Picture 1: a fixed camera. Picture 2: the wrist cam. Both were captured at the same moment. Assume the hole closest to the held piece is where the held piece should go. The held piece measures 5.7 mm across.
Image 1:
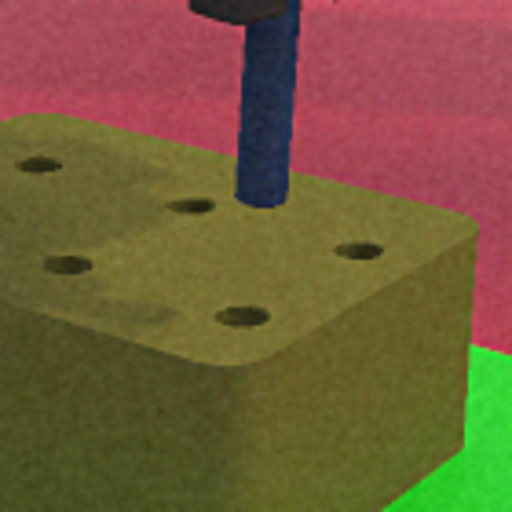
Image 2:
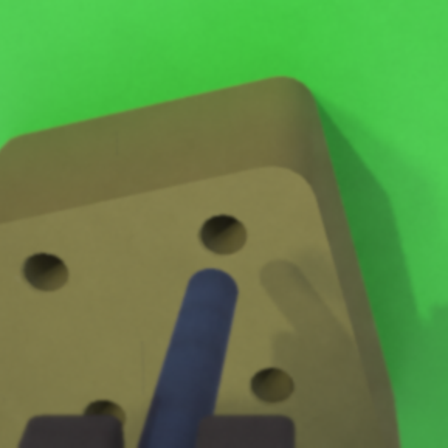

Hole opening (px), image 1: [241, 315]
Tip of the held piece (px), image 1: [260, 200]
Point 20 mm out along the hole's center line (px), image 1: [245, 146]
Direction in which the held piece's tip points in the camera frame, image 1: [-0.06, 0.93, 0.37]
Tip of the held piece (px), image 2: [213, 288]
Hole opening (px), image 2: [223, 236]
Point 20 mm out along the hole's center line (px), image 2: [201, 348]
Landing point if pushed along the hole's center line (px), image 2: [228, 212]
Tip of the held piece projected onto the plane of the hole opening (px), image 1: [257, 326]
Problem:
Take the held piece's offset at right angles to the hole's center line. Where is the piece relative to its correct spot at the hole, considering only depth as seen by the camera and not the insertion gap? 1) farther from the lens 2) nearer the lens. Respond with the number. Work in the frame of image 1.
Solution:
2
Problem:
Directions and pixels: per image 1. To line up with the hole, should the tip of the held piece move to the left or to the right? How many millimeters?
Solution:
Left, 2 mm
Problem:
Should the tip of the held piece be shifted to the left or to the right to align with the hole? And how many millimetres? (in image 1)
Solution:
Left, 2 mm
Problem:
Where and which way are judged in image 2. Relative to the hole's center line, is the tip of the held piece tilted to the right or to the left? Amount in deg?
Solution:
Right, 2°
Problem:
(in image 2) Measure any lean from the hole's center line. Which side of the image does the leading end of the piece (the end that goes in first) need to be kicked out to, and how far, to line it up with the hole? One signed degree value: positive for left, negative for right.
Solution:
2°
